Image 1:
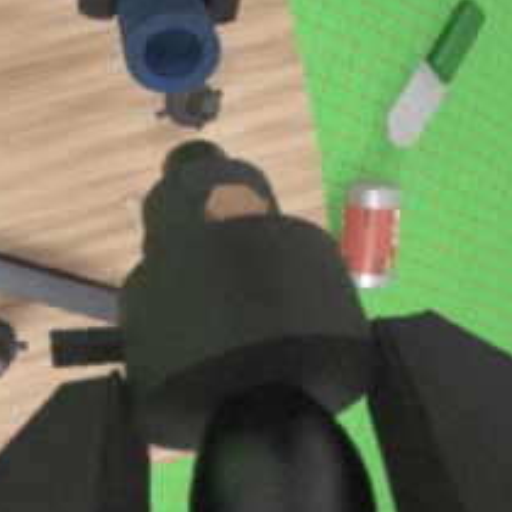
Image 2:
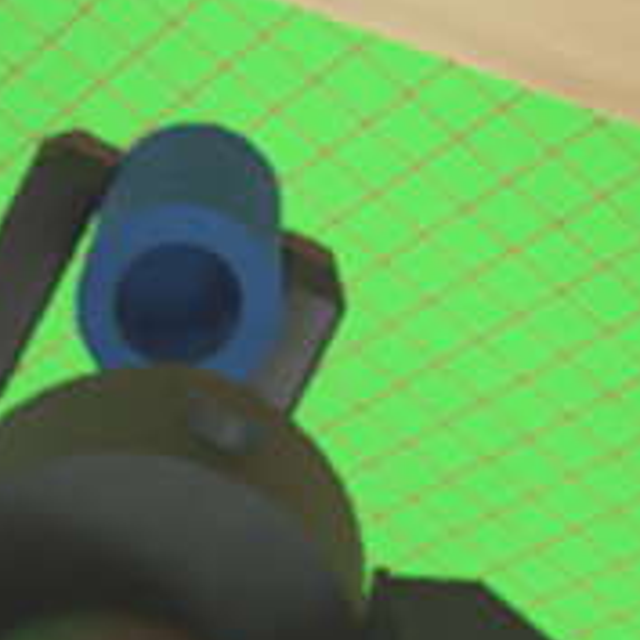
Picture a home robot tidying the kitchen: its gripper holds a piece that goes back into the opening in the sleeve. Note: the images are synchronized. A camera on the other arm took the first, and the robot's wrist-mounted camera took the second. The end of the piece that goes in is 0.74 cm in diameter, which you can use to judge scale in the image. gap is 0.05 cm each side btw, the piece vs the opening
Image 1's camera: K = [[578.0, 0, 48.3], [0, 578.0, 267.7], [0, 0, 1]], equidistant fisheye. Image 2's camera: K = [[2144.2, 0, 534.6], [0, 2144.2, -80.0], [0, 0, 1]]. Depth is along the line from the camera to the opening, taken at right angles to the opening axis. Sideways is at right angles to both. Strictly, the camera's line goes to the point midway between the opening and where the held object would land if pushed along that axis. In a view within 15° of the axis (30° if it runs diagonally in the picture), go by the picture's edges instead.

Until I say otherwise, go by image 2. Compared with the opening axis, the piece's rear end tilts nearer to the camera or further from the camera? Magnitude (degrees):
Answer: 0°
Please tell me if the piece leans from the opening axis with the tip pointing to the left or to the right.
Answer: right
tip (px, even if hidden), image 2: (179, 441)
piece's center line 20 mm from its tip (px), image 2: (138, 605)
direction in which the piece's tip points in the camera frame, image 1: [-0.04, -0.78, 0.62]
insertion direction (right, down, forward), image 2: [-0.11, -0.14, 0.98]
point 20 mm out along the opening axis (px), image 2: (159, 418)
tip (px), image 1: (193, 164)
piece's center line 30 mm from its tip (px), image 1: (264, 428)
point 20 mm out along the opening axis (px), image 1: (201, 148)
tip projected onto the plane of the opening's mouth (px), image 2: (197, 310)
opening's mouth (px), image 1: (173, 54)
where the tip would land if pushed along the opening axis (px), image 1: (164, 55)
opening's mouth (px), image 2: (178, 304)
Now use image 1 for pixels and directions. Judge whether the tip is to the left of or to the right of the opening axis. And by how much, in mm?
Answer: left, 1 mm
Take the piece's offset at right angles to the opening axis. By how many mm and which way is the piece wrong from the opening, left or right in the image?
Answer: 1 mm left
